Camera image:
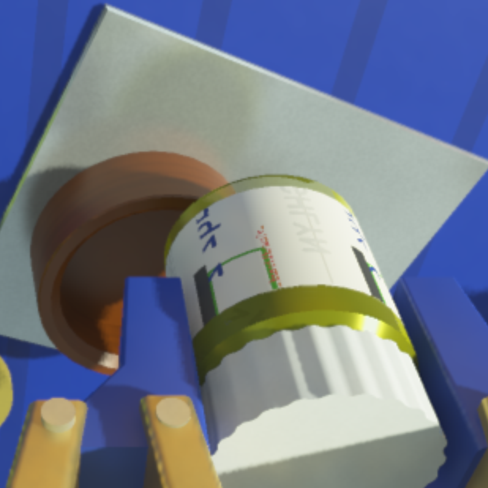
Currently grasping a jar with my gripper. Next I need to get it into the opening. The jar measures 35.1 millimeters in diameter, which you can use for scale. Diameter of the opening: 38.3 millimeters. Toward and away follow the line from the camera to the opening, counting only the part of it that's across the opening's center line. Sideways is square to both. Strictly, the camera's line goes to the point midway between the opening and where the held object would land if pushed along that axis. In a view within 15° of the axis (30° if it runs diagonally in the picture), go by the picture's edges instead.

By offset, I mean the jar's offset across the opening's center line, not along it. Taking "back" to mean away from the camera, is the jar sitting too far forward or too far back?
too far forward
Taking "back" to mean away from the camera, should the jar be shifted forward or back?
back
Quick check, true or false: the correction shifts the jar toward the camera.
False
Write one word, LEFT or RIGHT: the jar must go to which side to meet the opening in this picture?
LEFT
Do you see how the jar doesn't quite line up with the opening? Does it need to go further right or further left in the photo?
It needs to go further left.
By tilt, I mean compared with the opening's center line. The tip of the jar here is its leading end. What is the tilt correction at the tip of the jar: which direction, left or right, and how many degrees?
Left, 8°
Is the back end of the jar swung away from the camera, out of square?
Yes
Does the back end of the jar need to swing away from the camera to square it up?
No
